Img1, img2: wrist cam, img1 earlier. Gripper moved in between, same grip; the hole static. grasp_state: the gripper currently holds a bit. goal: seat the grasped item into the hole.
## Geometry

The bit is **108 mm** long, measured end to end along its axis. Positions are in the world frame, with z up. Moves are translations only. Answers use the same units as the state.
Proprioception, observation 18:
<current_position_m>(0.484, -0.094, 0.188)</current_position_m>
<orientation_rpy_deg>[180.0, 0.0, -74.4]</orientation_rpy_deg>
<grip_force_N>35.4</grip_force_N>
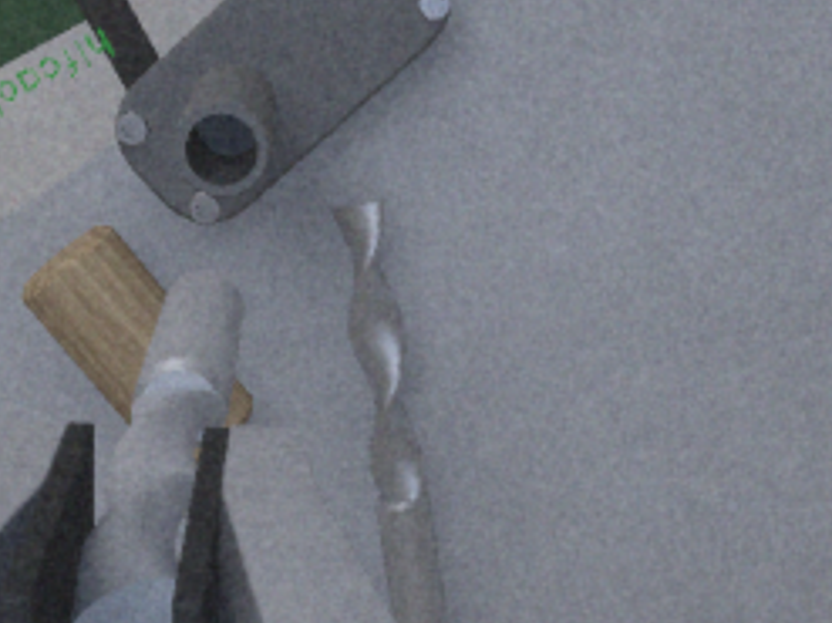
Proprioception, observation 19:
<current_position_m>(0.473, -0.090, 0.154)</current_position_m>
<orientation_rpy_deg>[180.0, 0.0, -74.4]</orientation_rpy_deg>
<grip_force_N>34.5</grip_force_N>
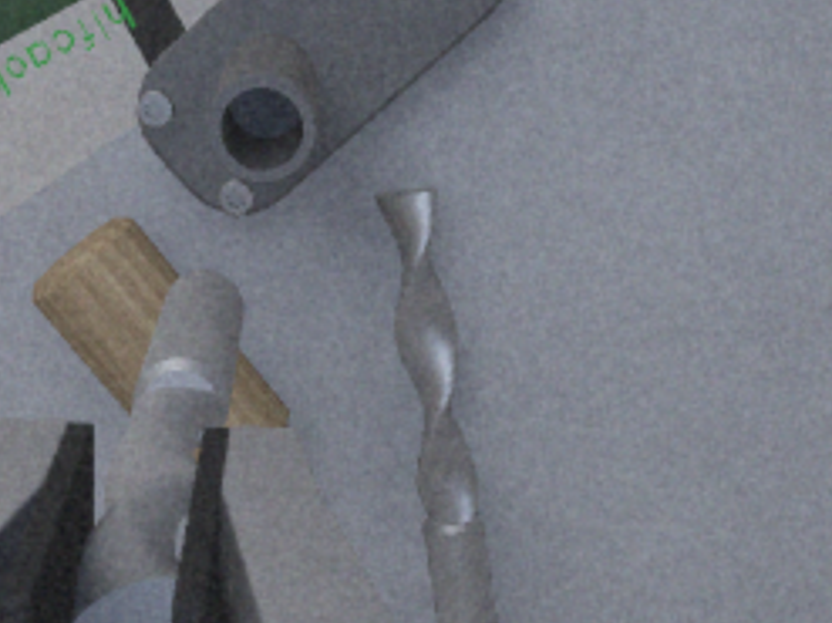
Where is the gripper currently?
(0.473, -0.090, 0.154)
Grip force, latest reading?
34.5 N
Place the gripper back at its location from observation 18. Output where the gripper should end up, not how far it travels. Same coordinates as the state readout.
(0.484, -0.094, 0.188)
